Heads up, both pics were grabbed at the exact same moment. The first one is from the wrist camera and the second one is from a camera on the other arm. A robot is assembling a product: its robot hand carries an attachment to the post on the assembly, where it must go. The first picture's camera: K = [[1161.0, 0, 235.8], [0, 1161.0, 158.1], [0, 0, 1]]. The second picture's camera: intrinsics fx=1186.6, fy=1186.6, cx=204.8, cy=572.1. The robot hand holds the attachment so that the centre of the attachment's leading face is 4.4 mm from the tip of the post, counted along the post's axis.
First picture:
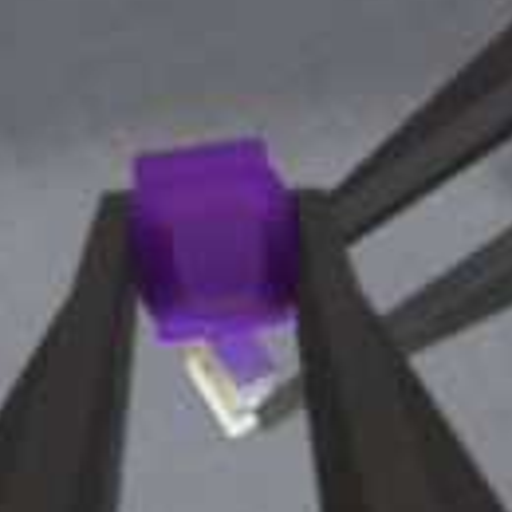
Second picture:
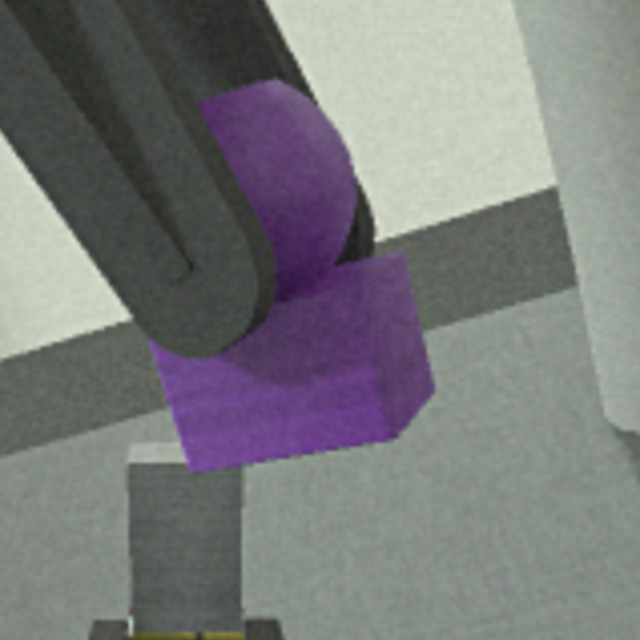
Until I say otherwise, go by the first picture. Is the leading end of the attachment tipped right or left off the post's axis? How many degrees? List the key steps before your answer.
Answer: Leading end at (207, 233)
30 mm back along its center line: (215, 246)
If it were straight, that would be at (205, 167)
The difference has a component of 10.4 px right
At about 8.4 px/mm, that's 10.4 / 8.4 = 1.2 mm
Its back end leans asin(1.2 / 30) = 2° that way, so its leading end points left
So: 2 degrees left
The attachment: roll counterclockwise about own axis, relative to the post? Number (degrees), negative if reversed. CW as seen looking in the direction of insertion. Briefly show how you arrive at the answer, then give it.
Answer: Across its leading end, its midline runs from (145, 242) to (267, 223)
Matched to the post, that would run from (154, 266) to (258, 199)
So it's rolled about 24° clockwise
So: -24
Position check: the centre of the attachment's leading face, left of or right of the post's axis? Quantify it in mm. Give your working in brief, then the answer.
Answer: Leading end at (207, 233), post at (233, 341)
Gap along the axis ≈ 4.4 mm
Pushed straight on, it lands at (207, 240)
Its miss has a component of 26.3 px left
Scale that way ≈ 6.86 px/mm
Offset = 26.3 / 6.86 = 3.8 mm
So: 3.8 mm left
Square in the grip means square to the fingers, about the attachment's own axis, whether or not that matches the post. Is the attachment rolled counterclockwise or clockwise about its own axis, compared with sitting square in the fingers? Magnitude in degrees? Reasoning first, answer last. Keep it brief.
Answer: Across its leading end, its midline runs from (145, 242) to (267, 223)
Square in the fingers, that would run from (145, 234) to (268, 231)
So it's rolled about 7° counterclockwise
So: 7 degrees counterclockwise
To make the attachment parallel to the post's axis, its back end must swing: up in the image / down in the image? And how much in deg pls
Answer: 18 degrees up
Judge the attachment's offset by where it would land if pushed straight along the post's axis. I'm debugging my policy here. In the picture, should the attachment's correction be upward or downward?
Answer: Downward
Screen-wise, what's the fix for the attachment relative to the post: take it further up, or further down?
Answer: Take it further down on the screen.
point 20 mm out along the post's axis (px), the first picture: (235, 314)
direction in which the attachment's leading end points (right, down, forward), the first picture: [-0.06, 0.01, 1.00]
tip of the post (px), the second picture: (185, 453)
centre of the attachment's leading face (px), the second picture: (313, 432)
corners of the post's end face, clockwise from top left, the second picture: (129, 443), (240, 443), (243, 463), (126, 463)
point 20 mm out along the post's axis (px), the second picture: (184, 283)
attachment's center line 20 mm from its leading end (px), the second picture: (266, 257)
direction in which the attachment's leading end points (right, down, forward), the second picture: [0.28, 0.90, 0.32]
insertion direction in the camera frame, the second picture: [0.00, 0.89, 0.46]
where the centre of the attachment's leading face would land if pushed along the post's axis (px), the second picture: (312, 468)
